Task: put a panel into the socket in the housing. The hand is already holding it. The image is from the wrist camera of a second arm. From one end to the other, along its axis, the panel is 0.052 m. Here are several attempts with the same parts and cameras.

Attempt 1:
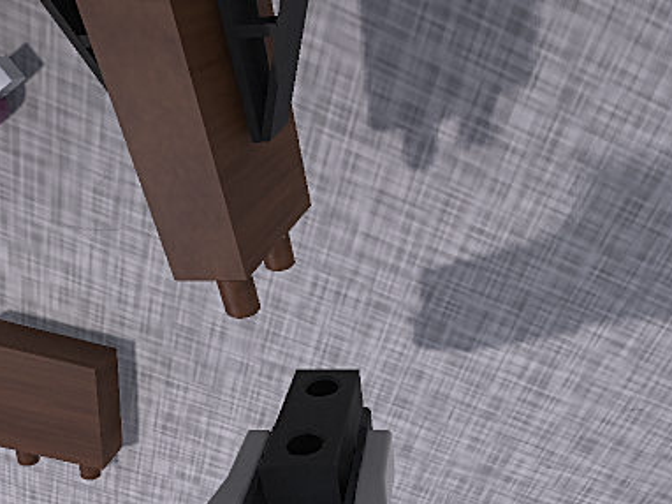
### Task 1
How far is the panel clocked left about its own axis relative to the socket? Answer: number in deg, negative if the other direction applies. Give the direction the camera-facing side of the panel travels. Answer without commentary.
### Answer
6.3
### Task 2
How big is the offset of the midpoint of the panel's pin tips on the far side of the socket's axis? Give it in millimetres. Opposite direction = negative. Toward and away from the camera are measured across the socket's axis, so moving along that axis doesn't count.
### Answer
10.1
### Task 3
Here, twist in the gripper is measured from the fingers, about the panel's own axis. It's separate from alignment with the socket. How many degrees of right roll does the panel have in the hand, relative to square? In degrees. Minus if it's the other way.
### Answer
-6.3
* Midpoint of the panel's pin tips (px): (263, 287)

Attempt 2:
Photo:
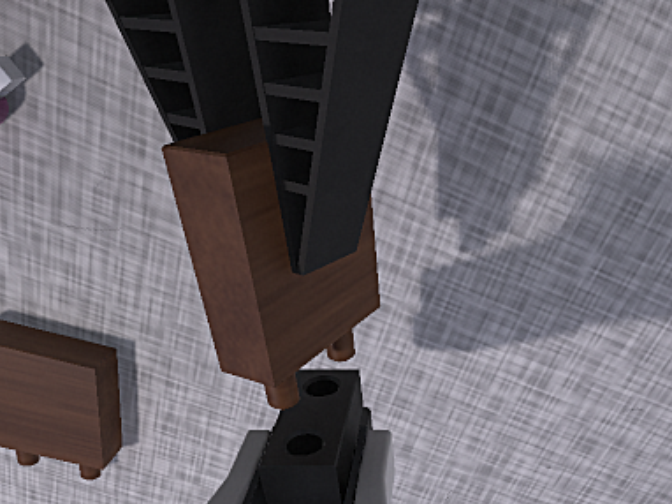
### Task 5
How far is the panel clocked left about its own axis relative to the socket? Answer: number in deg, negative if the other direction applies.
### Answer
25.9
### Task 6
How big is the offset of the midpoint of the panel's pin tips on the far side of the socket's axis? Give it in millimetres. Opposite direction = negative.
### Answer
5.6
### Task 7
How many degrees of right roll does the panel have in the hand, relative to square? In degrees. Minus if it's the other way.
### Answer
8.8
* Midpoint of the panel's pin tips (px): (314, 377)

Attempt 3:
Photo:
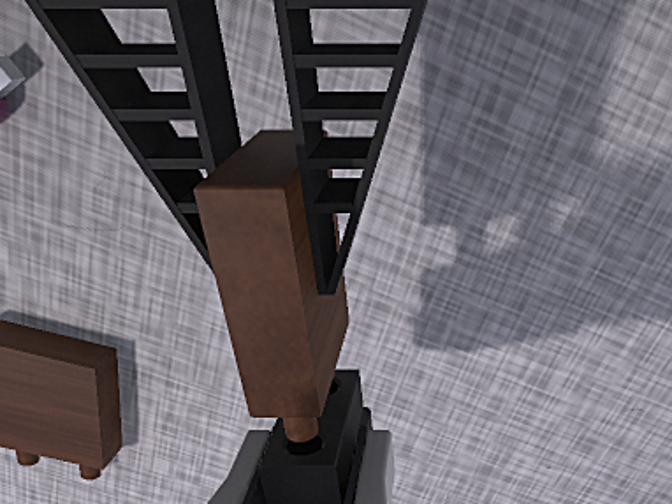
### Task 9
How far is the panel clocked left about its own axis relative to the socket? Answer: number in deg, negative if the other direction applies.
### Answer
0.0
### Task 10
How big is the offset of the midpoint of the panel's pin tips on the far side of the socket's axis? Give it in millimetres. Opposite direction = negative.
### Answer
0.0
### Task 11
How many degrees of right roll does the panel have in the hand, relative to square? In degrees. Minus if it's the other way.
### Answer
0.0
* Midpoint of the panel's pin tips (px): (312, 404)

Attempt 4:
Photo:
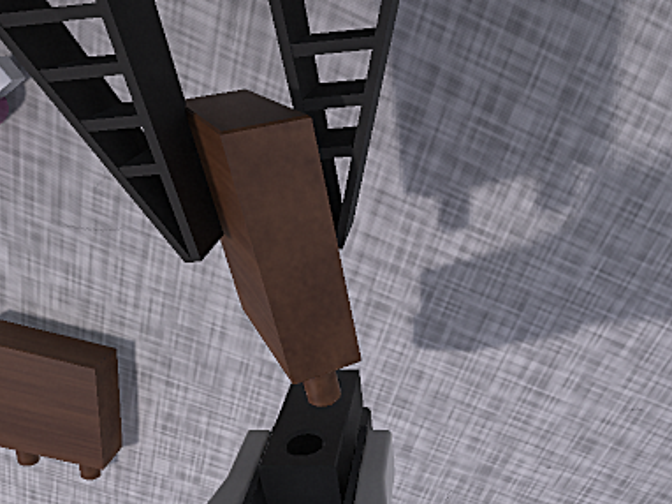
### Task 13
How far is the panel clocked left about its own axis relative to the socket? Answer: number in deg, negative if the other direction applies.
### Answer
-29.3
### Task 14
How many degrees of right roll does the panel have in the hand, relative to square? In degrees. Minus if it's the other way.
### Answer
29.3
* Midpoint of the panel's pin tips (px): (308, 375)

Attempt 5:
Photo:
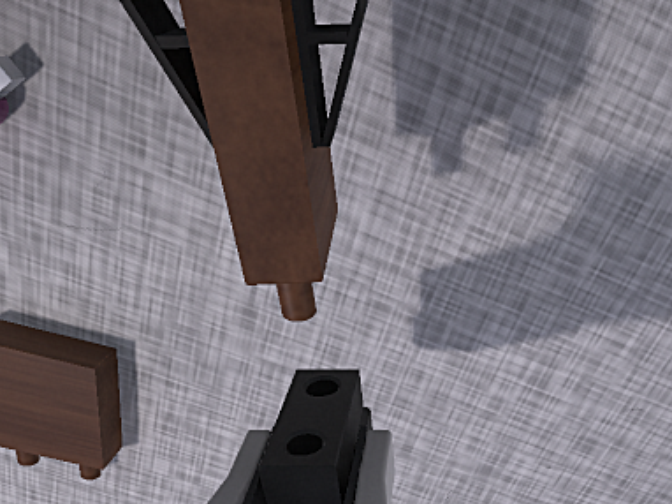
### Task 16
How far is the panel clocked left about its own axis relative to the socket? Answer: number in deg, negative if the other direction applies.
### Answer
-4.7
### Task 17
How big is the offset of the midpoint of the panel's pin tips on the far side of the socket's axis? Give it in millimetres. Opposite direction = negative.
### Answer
7.4
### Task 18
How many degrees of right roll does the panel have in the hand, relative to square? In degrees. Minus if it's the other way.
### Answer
0.0
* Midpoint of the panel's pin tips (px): (306, 291)

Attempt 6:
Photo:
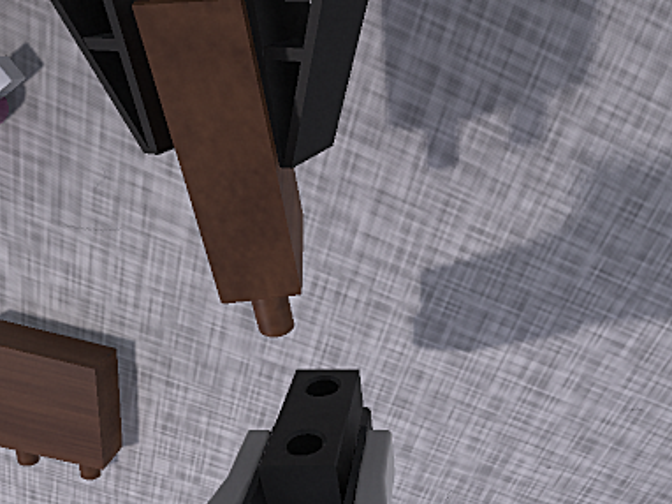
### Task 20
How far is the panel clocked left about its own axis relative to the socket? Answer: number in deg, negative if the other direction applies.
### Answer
-10.7
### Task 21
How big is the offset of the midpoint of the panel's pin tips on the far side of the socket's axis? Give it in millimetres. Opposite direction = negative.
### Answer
3.5
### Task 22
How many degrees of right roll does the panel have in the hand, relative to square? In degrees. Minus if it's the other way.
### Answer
28.7
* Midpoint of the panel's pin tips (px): (279, 304)
